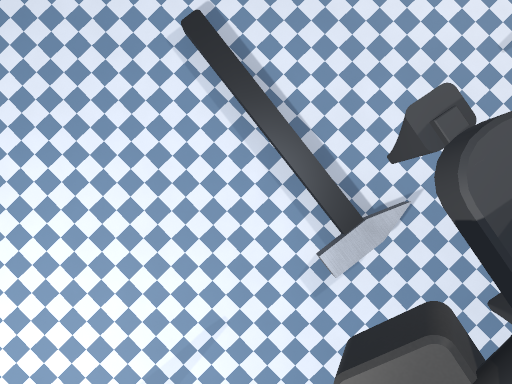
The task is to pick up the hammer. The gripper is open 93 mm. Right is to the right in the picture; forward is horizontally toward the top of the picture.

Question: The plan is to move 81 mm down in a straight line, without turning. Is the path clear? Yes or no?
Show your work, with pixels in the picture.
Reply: Path of the gripper's tip: [450, 225] to [404, 220]
Height above the table: 139 mm to 58 mm
Nothing is in the way.
Answer: Yes
